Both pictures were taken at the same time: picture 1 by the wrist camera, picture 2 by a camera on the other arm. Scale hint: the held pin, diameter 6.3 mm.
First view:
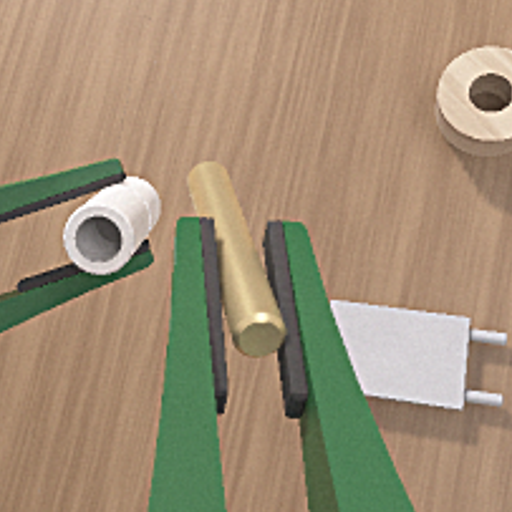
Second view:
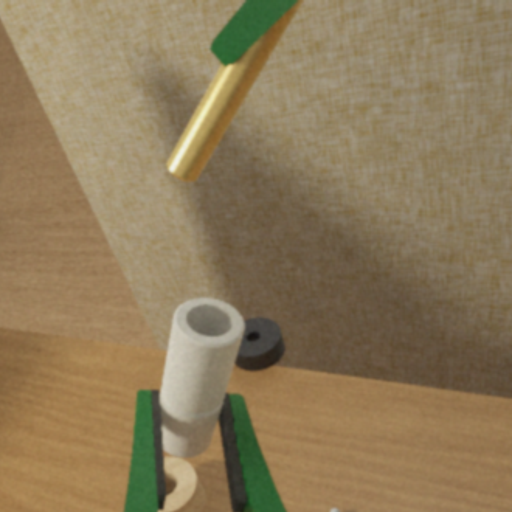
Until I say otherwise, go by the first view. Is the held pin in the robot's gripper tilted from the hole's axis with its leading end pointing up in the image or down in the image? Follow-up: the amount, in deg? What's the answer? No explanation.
Up, 19°
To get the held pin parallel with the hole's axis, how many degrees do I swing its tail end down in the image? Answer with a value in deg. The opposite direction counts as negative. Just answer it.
-19
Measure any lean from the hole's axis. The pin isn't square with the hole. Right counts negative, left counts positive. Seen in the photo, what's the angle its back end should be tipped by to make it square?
13°
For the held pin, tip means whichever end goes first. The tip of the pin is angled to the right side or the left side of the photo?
It is angled to the left side.
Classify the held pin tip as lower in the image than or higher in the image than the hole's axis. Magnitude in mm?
Higher, 13 mm
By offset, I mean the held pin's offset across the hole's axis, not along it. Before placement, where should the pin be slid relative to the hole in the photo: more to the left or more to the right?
It should be slid more to the left.
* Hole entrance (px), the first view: [98, 239]
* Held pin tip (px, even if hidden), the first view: [207, 178]
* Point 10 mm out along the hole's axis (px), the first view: [86, 251]
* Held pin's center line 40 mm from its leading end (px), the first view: [258, 334]
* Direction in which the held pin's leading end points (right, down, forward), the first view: [-0.04, -0.45, 0.89]
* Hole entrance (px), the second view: [209, 320]
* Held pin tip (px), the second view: [180, 174]
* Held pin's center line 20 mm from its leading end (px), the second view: [241, 68]
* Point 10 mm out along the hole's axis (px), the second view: [219, 276]
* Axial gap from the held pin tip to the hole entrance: 15 mm
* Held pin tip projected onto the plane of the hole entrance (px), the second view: [170, 240]
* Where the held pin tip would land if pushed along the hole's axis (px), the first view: [214, 166]
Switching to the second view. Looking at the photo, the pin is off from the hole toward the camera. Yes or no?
No
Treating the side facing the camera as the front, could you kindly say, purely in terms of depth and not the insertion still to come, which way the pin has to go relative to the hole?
Toward the front
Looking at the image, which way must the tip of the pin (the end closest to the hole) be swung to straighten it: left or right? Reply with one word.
right
